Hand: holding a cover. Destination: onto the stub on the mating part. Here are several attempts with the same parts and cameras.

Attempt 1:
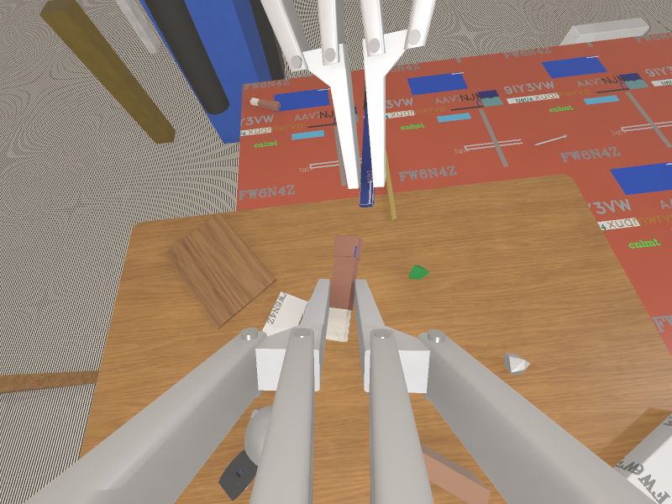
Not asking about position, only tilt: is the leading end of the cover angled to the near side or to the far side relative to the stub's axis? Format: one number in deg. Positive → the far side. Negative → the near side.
0.6
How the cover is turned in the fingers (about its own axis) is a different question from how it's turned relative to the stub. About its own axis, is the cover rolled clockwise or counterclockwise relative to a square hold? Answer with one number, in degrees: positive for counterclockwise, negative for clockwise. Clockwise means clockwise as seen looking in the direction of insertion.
20.0
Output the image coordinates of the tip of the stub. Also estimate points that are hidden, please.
(366, 205)
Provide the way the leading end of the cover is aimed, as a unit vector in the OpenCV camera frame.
[0.14, -0.95, 0.26]
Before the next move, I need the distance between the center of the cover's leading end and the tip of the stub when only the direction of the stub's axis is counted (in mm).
19.5 mm

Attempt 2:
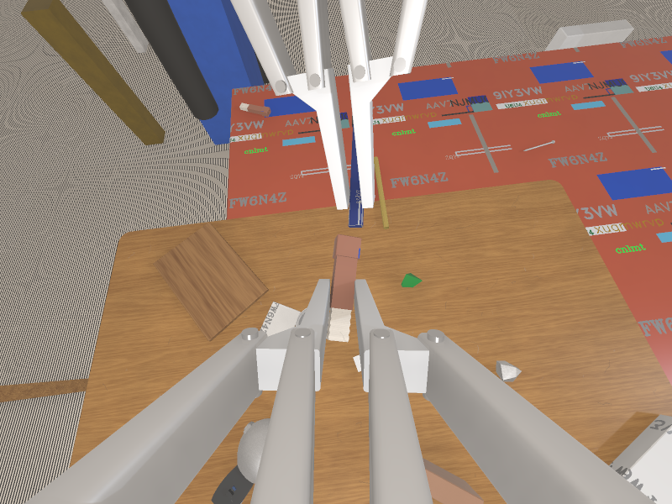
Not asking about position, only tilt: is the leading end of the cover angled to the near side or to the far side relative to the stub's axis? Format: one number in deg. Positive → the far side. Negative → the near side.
0.4
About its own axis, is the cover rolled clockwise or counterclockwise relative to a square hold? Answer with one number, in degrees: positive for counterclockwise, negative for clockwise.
-12.4
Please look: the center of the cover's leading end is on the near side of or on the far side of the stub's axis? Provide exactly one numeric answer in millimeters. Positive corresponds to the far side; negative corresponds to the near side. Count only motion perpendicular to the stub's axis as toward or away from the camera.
-1.7
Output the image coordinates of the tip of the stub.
(355, 226)
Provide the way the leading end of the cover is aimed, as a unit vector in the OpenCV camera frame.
[0.11, -0.96, 0.26]
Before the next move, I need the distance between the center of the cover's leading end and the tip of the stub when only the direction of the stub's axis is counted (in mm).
7.5 mm

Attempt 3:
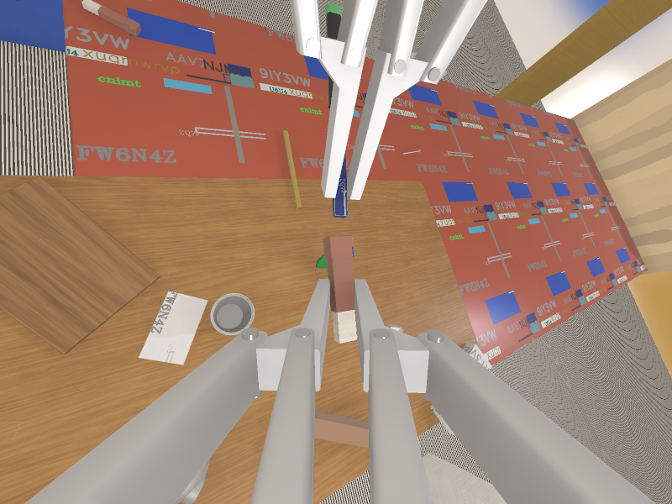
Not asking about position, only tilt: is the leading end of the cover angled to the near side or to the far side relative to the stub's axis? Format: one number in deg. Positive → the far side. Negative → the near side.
-6.2
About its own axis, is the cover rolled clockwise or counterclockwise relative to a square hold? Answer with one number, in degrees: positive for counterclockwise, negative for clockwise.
-26.6
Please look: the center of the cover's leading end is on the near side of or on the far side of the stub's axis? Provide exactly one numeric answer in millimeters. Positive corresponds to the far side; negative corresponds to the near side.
-4.9
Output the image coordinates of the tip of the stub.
(340, 216)
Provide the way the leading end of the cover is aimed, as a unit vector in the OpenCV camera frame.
[-0.08, -1.00, 0.06]
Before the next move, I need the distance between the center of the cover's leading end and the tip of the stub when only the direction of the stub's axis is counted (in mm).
12.2 mm

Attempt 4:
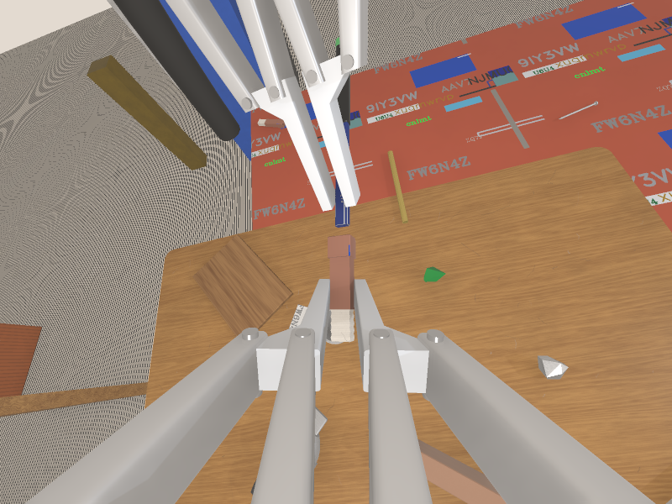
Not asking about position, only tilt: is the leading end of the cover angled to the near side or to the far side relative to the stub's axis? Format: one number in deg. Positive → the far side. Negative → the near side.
-1.9
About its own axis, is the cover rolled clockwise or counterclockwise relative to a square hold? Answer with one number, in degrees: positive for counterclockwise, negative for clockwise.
21.1
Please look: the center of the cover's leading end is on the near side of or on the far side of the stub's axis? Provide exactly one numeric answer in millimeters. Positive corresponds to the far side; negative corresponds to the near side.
-3.7
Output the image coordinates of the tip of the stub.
(342, 225)
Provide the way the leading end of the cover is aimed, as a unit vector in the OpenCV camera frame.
[-0.01, -0.98, 0.22]
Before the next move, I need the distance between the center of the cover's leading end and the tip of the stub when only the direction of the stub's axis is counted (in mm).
8.0 mm

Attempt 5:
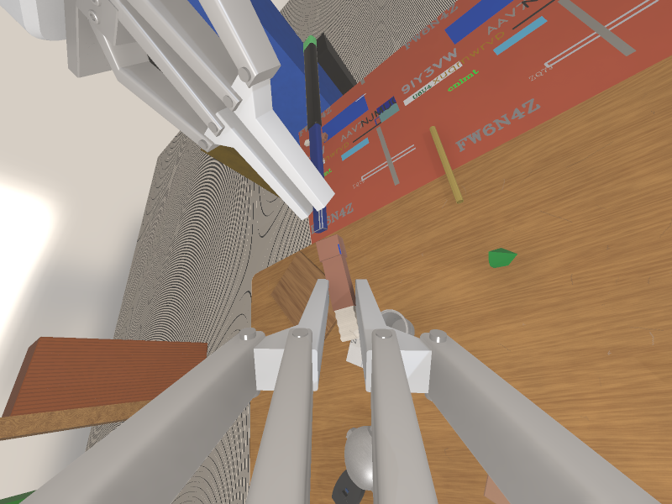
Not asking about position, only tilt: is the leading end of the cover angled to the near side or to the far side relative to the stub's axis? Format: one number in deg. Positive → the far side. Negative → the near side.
2.6
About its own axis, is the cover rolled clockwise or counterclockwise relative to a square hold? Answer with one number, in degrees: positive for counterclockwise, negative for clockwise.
20.8
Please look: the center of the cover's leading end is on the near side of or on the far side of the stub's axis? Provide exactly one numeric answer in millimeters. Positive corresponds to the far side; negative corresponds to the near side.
3.9
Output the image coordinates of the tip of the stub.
(320, 230)
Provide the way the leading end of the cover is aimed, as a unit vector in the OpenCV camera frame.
[-0.23, -0.92, 0.31]
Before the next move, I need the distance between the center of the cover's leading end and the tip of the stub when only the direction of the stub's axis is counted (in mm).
4.1 mm

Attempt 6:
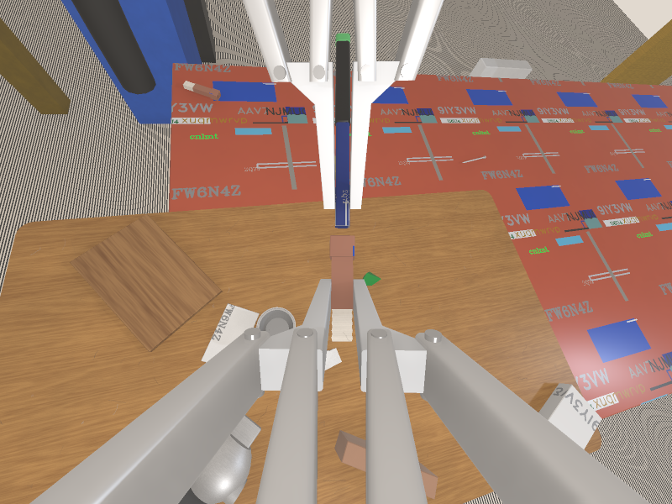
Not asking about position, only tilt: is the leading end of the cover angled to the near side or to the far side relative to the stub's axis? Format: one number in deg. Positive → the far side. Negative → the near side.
0.0
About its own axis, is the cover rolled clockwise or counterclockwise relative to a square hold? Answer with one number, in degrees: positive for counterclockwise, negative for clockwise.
0.0
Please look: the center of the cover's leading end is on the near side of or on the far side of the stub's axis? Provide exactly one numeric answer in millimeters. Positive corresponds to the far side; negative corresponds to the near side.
0.0
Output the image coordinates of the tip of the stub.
(342, 226)
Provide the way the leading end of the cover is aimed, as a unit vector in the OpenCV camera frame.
[0.01, -0.97, 0.25]
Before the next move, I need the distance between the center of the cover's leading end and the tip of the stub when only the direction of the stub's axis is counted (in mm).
6.1 mm

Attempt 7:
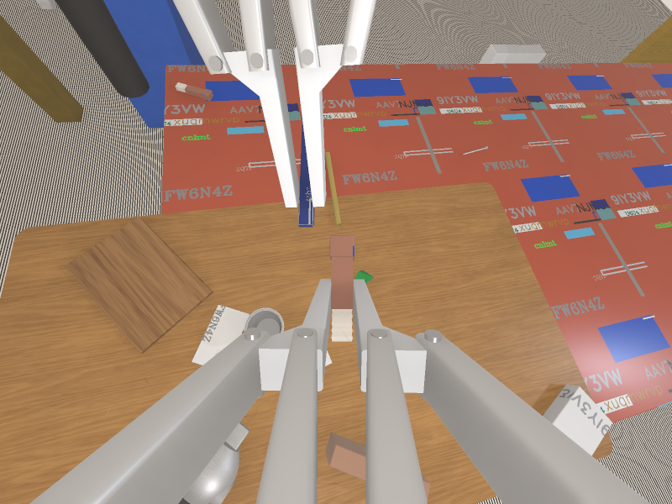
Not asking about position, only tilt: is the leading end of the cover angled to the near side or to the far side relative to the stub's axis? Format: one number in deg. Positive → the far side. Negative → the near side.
0.6
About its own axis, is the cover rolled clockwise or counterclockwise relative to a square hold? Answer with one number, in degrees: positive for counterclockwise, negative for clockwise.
0.0
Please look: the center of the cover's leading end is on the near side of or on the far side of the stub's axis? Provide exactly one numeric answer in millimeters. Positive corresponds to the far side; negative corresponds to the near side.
5.7
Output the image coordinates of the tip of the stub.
(306, 225)
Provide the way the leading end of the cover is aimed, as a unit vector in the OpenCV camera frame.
[0.01, -0.97, 0.25]
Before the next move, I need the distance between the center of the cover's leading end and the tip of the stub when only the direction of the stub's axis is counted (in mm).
4.3 mm
